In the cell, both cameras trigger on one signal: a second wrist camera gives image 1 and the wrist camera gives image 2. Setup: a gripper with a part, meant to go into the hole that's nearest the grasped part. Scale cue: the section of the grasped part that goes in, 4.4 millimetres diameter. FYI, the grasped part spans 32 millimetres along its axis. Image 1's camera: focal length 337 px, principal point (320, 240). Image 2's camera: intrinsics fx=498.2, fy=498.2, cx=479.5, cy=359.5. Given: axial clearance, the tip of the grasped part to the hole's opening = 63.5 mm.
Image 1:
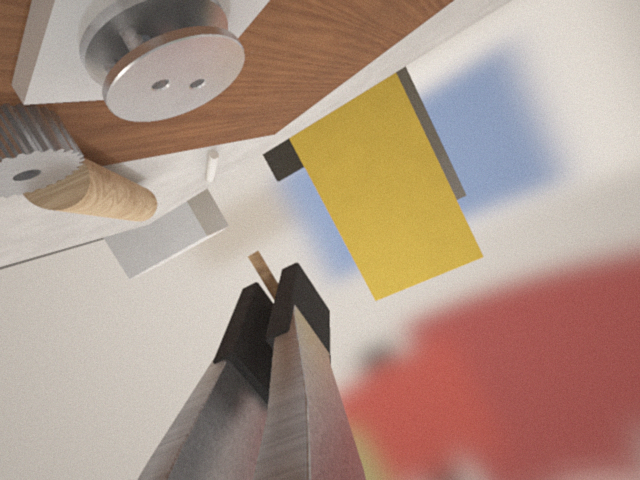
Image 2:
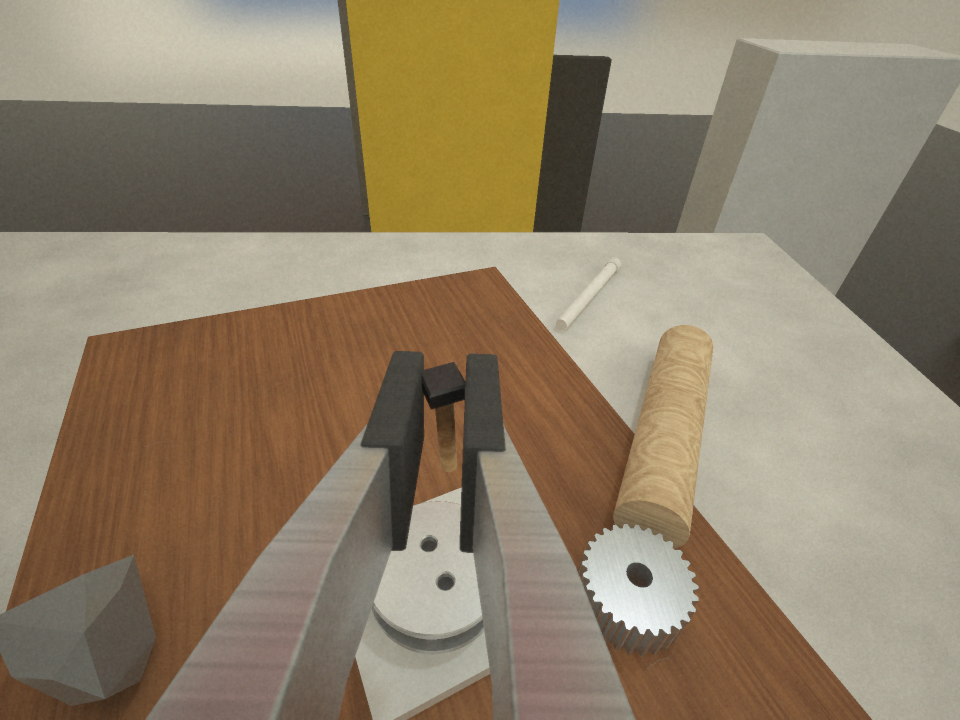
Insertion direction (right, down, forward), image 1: [-0.47, -0.87, -0.12]
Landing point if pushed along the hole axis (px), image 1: (158, 87)
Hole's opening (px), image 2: (445, 580)
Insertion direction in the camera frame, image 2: [-0.04, 0.76, 0.65]
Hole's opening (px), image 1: (161, 85)
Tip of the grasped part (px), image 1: (252, 253)
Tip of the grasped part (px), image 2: (448, 465)
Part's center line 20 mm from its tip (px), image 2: (445, 413)
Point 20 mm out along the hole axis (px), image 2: (445, 550)
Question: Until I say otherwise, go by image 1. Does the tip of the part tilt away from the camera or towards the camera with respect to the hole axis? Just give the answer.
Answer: Away
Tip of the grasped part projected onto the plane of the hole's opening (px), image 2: (449, 580)
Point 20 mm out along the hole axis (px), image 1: (192, 140)
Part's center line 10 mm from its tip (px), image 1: (267, 277)
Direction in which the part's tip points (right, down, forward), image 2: [0.00, 0.75, 0.67]
